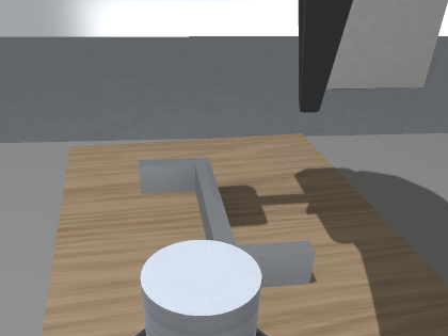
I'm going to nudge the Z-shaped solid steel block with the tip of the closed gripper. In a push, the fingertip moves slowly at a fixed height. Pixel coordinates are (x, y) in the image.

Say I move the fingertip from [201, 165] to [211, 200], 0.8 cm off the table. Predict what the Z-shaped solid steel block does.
It slides along with almost no turn.
